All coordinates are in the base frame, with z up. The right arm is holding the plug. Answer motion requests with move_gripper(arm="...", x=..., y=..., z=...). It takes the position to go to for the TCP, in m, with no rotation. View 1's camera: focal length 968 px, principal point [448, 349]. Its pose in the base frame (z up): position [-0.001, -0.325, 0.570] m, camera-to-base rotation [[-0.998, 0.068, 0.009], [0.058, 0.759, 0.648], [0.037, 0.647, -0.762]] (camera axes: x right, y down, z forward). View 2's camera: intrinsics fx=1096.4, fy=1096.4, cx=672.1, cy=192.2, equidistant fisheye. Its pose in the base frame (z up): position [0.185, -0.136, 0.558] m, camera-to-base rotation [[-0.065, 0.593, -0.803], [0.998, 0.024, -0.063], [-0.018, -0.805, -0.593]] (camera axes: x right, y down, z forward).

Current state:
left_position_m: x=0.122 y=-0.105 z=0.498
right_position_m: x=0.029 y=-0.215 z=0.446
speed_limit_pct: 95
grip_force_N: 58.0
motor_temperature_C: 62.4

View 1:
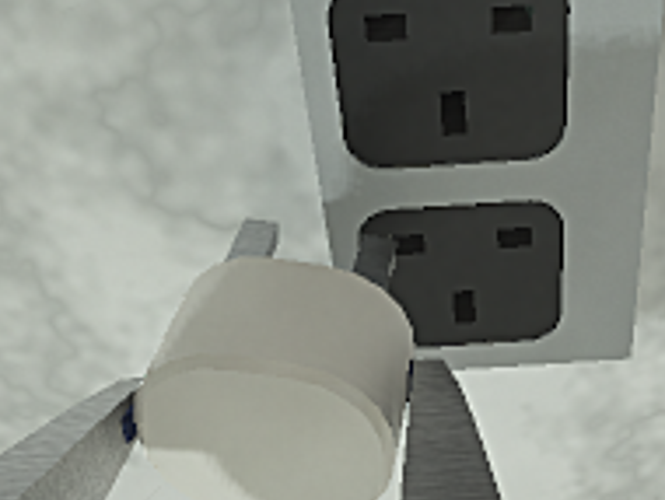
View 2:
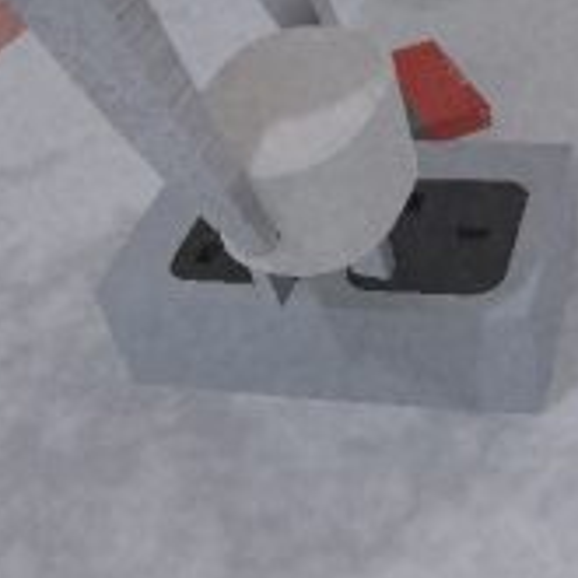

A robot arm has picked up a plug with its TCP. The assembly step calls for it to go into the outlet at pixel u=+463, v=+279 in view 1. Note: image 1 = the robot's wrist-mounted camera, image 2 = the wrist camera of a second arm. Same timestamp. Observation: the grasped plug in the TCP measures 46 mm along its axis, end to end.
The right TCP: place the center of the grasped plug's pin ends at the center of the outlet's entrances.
move_gripper(arm="right", x=0.002, y=-0.203, z=0.433)
